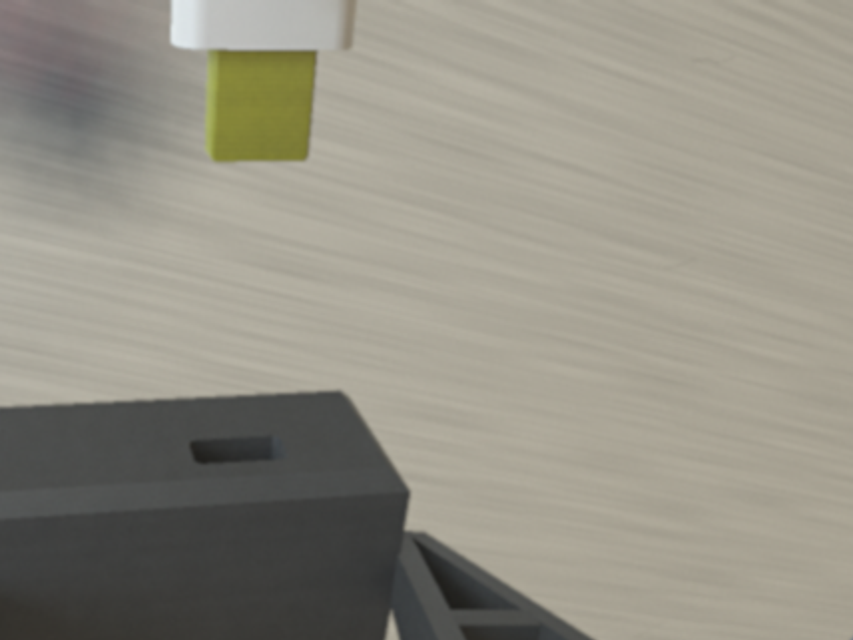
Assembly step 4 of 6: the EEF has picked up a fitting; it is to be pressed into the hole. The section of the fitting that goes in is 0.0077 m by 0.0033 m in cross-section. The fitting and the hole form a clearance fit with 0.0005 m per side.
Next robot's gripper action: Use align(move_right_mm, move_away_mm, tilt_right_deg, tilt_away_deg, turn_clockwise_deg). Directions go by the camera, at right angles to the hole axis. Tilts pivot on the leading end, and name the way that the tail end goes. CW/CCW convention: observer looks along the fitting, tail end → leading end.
align(-0.1, 0.0, 0, 0, 0)
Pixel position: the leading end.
(256, 156)
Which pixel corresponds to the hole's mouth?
(238, 449)
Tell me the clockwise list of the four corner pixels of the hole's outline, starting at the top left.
(187, 440), (278, 435), (290, 459), (195, 464)
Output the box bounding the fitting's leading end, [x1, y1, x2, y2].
[203, 151, 309, 162]
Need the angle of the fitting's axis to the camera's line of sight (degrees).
77
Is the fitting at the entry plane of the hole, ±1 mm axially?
No
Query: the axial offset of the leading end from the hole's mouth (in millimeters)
26.4
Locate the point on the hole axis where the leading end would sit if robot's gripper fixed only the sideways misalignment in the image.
(255, 156)
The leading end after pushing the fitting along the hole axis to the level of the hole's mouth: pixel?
(238, 449)
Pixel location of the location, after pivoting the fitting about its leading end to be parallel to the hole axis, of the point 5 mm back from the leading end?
(260, 89)
